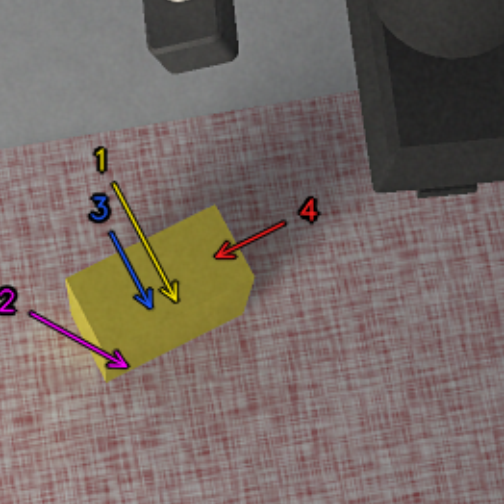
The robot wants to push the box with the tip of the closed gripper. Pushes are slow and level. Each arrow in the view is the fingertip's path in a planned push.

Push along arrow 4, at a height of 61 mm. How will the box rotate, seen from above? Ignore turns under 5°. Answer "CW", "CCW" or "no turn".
no turn
